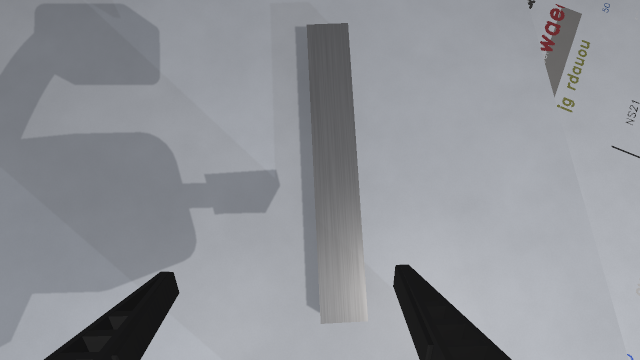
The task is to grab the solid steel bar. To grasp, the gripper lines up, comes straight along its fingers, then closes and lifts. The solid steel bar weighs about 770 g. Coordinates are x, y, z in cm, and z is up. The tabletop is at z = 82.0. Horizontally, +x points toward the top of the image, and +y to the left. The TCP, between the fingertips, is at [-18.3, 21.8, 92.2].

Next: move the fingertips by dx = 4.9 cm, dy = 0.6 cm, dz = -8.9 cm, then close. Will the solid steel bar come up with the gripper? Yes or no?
No
